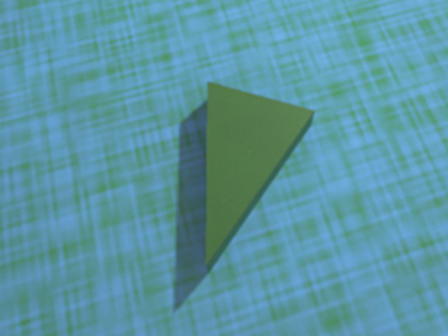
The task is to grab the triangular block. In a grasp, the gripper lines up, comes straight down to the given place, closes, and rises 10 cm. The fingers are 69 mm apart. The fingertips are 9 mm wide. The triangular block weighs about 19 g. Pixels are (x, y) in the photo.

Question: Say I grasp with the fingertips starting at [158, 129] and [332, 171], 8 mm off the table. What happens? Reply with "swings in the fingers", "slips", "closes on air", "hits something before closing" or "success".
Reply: success
